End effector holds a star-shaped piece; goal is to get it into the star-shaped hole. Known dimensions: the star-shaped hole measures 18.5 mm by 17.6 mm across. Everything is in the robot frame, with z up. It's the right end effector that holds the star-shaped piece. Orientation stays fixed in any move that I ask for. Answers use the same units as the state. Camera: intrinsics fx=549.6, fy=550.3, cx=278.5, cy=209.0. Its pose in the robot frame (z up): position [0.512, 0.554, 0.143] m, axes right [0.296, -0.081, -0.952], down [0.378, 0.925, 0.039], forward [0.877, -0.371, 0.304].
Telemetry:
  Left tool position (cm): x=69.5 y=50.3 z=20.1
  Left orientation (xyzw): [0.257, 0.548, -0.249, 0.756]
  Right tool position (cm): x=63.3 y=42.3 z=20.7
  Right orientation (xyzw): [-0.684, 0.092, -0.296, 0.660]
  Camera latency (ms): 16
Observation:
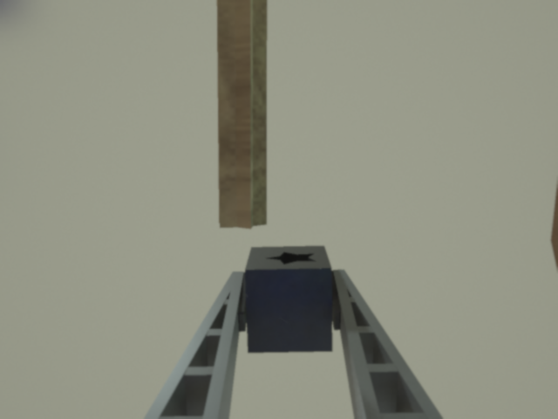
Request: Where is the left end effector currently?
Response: x=69.5 y=50.3 z=20.1
